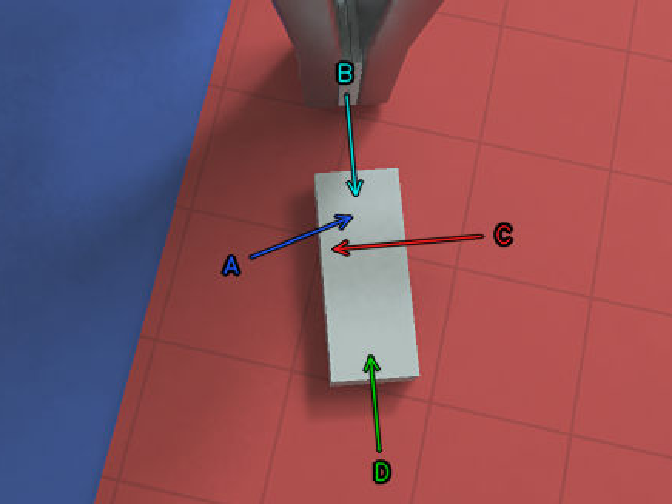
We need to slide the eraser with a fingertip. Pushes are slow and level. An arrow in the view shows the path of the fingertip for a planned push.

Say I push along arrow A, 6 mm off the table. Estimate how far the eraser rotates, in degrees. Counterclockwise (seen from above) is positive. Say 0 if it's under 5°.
-28
